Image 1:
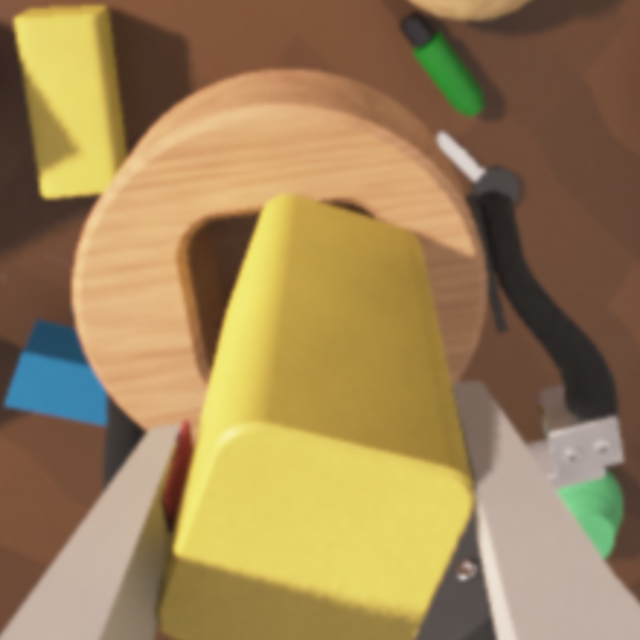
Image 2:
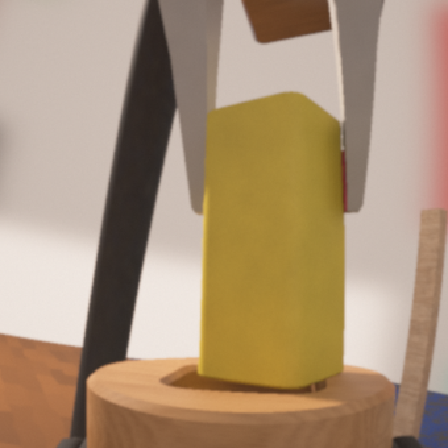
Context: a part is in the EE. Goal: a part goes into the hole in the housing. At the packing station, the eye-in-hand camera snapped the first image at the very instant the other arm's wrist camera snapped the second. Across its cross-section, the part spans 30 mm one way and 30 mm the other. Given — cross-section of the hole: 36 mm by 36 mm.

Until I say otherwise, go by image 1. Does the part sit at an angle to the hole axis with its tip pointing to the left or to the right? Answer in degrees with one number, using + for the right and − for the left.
0
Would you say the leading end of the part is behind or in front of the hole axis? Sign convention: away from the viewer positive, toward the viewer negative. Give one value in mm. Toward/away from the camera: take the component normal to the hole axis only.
-4
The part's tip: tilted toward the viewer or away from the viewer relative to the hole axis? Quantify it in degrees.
0°
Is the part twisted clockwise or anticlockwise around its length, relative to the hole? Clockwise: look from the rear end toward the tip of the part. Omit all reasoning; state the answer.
clockwise
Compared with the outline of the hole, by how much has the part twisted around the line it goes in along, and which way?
Clockwise, 26°.
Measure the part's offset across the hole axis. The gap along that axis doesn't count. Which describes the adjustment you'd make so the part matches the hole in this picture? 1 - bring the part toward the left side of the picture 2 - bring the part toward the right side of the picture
1
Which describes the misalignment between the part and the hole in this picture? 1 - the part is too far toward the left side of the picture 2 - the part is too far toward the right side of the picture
2
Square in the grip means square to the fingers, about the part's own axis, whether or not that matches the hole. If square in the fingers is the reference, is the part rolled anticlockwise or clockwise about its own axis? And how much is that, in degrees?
26° clockwise
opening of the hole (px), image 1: [294, 302]
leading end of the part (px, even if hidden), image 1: [325, 282]
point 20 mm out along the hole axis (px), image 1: [288, 358]
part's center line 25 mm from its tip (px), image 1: [322, 352]
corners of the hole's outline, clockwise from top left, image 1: [178, 225], [380, 201], [399, 372], [211, 399]
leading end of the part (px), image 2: [273, 375]
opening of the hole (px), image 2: [247, 377]
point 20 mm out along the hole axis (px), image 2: [249, 299]
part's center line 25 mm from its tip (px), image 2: [275, 280]
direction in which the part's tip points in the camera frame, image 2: [-0.03, 0.96, -0.27]
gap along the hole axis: 0 mm
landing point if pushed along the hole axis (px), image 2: [273, 375]
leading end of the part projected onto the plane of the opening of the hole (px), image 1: [325, 281]
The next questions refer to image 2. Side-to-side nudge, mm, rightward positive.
-6 mm
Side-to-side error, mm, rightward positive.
6 mm
